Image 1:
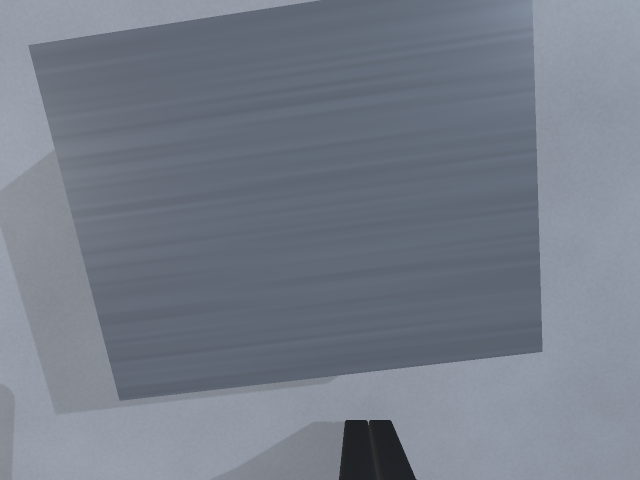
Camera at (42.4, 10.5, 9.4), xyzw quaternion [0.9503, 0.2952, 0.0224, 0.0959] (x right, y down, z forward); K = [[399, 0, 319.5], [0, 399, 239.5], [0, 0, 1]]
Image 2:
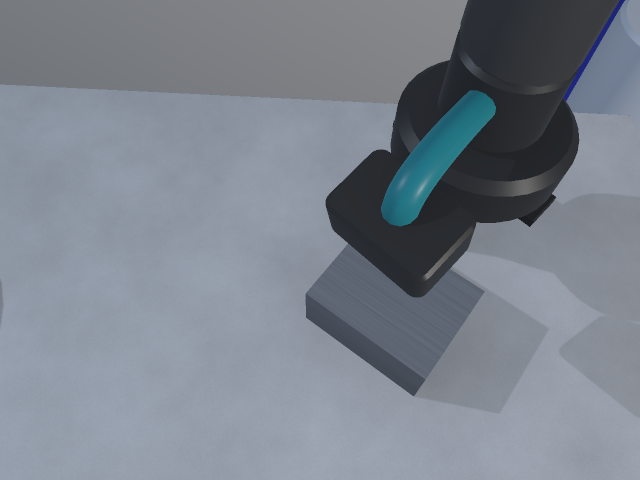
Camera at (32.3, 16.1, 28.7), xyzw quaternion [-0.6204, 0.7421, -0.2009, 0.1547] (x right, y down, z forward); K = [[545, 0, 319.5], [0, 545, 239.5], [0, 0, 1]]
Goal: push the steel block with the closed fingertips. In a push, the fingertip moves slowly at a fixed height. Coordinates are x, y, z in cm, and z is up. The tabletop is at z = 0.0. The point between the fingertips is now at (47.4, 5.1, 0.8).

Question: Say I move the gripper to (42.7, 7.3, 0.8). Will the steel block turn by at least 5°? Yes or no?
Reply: Yes

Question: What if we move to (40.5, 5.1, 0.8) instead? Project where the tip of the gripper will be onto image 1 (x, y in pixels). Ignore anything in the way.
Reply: (124, 310)

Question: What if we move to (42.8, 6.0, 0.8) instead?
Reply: (227, 334)
